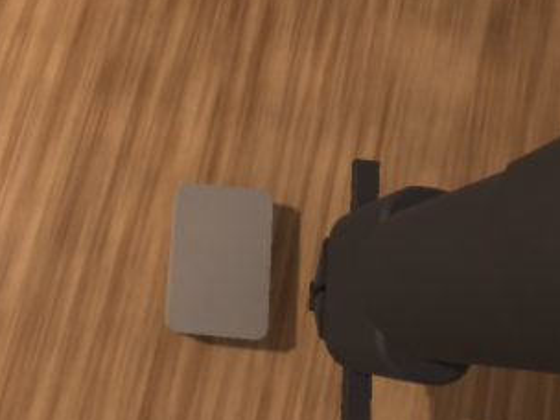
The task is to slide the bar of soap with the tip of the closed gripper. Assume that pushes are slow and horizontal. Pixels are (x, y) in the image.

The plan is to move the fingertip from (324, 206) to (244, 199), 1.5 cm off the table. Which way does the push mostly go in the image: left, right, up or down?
left

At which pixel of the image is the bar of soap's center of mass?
(217, 261)

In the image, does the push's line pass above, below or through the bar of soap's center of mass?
Above it

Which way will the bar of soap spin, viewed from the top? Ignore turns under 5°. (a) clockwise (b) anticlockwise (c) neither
b
